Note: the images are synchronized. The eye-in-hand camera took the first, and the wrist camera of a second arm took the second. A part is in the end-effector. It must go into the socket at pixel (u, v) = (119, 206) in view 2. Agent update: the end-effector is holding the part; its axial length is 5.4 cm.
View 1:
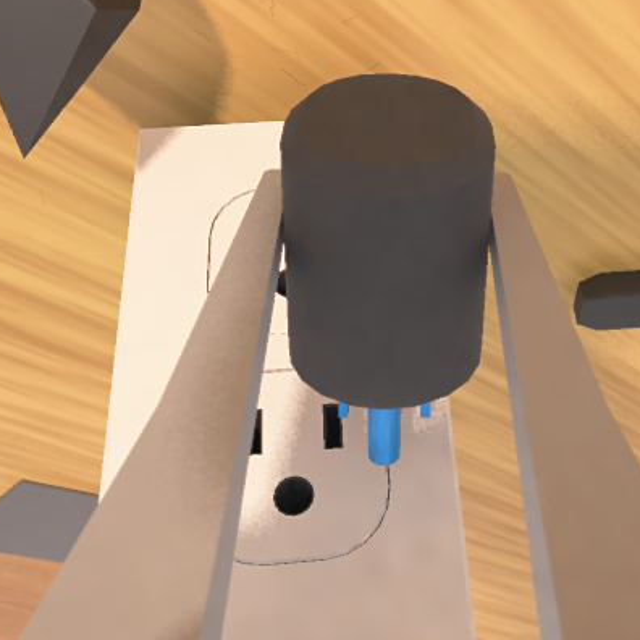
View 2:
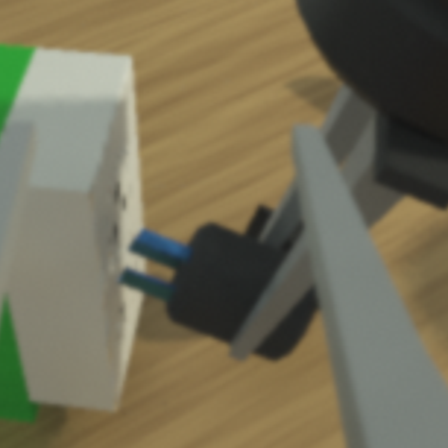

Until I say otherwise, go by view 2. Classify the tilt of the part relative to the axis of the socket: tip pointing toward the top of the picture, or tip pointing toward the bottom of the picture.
up

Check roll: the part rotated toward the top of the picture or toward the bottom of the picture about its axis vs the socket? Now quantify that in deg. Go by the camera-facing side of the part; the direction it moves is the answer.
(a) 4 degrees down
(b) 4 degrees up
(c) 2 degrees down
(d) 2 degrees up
b

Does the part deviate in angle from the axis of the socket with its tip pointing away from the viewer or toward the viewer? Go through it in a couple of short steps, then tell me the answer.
If it were straight, the part would be seen about 81° from end-on
It's seen about 96° from end-on
Its tail end leans 96 - 81 = 15° away from the viewer, so its tip points toward the viewer
Answer: toward

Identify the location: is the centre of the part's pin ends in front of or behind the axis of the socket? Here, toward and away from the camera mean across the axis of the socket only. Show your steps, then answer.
View 2: tip at (132, 247), socket at (119, 206)
View 1: tip at (384, 428), socket at (293, 459)
Let g be the gap along the axis, d the offset away from view 2's camera, and s the offset downward in view 2
s ≈ 11.6 mm
In view 2 it looks 4.9 mm out along the axis: 0.98 g + 0.17 d = 4.9
In view 1 it looks 1.2 mm out along the axis: 0.41 g + 0.79 d + 0.46 s = 1.2
Solving: g = 6.5 mm, d = -8.6 mm
Answer: in front
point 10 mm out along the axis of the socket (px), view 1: (287, 431)
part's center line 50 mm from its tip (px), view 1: (388, 141)
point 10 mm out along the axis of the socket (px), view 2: (152, 209)
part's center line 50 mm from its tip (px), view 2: (289, 310)
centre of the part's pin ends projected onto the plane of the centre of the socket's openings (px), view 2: (109, 245)
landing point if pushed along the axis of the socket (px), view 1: (385, 446)
